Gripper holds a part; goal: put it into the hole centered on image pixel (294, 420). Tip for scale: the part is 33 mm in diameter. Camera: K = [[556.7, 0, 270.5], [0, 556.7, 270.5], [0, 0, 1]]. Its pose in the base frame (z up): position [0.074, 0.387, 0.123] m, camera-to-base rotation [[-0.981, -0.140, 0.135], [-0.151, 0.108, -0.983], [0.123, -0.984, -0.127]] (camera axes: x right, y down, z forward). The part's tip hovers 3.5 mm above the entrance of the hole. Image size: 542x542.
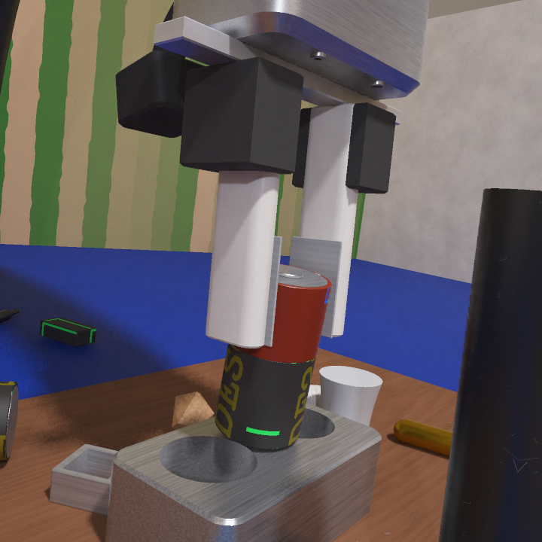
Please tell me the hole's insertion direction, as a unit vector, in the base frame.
[0.00, 0.00, -1.00]
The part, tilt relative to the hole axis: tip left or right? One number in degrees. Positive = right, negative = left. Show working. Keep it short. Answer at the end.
Tip at (257, 425)
50 mm back along its center line: (281, 303)
If it were straight, that would be at (273, 298)
The difference has a component of 9.1 px right
At about 2.71 px/mm, that's 9.1 / 2.71 = 3.4 mm
Its back end leans asin(3.4 / 50) = 4° that way, so its tip points left
=> -4
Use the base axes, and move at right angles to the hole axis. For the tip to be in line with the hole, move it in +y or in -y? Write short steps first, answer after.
Move right ≈ 14.6 mm, along [-1.00, -0.09, 0.00]
Move away from the camera ≈ 18.8 mm, along [0.09, -1.00, 0.00]
y: 14.6 × -0.09 + 18.8 × -1.0 = -20.1 mm
=> -y
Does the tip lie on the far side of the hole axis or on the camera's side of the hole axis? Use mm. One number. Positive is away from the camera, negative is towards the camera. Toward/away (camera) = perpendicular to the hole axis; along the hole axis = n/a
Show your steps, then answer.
Tip at (257, 425), hole at (294, 420)
Gap along the axis ≈ 3.5 mm
Pushed straight in, it lands at (256, 434)
Its miss has a component of 18.7 px towards the camera
Scale that way ≈ 1.0 px/mm
Offset = 18.7 / 1.0 = 18.7 mm
=> -18.7
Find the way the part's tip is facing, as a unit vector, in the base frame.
[0.08, -0.09, -0.99]
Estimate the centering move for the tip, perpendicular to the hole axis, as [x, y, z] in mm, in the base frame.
[-12.9, -20.0, 0.0]
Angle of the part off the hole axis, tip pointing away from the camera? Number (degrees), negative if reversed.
5
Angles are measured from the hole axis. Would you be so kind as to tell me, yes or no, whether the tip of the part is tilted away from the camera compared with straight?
Yes
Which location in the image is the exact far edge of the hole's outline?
(295, 406)
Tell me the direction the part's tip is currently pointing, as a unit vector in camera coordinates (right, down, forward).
[-0.18, 0.96, 0.22]
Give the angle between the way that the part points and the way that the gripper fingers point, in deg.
10
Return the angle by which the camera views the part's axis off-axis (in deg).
62
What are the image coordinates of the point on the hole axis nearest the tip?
(295, 412)
